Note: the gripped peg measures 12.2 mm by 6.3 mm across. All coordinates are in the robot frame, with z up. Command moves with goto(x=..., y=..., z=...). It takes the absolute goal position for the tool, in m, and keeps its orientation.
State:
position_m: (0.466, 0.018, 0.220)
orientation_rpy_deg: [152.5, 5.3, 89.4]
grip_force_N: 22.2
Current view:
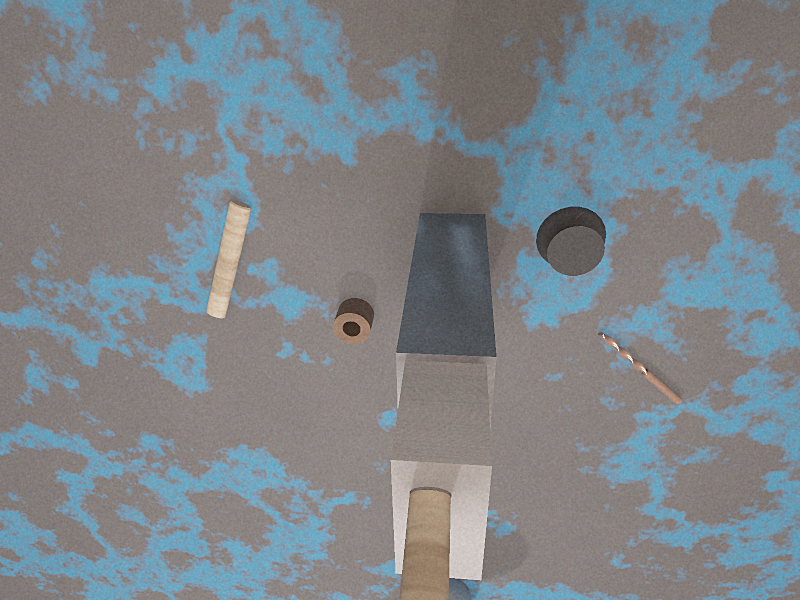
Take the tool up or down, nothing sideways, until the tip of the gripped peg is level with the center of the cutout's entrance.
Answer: goto(x=0.466, y=0.018, z=0.220)
